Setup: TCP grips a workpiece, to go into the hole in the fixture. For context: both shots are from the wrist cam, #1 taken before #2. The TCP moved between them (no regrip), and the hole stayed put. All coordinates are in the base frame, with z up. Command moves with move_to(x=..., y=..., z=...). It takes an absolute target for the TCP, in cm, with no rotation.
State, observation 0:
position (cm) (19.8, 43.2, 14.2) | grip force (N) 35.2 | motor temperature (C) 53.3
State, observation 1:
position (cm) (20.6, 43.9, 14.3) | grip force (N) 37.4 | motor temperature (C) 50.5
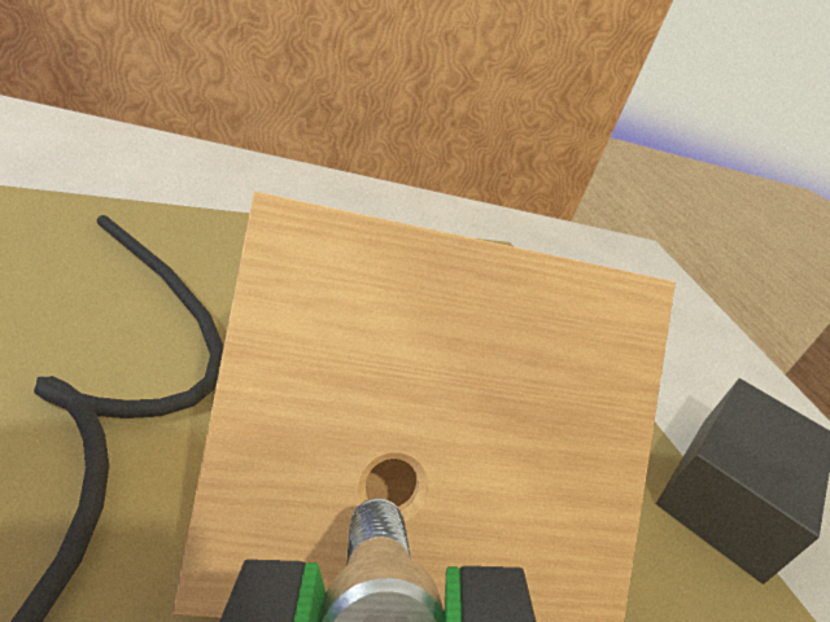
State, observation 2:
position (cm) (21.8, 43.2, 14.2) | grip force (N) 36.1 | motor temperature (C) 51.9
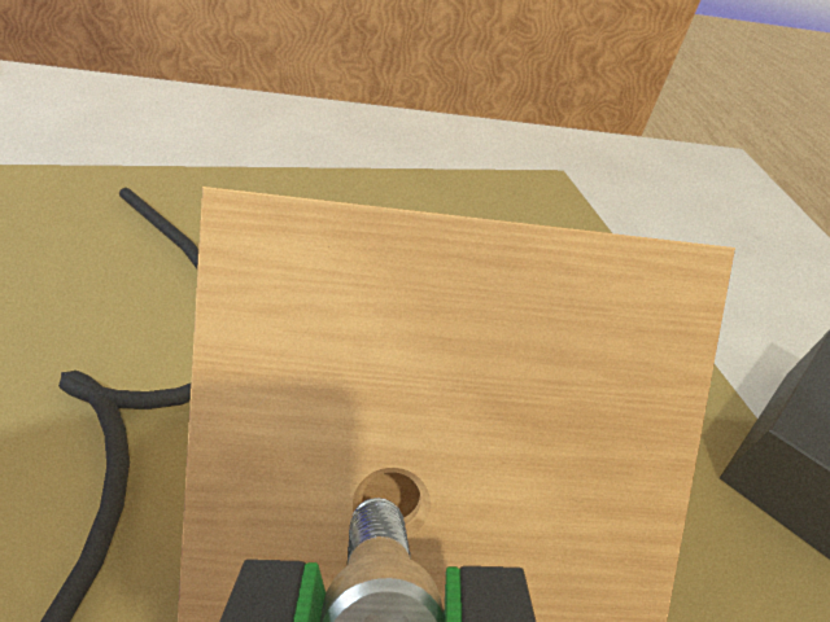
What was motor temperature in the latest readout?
51.9 C
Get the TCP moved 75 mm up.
move_to(x=21.8, y=43.2, z=21.7)
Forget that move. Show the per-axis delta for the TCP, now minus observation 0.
(2.0, 0.0, 0.0)
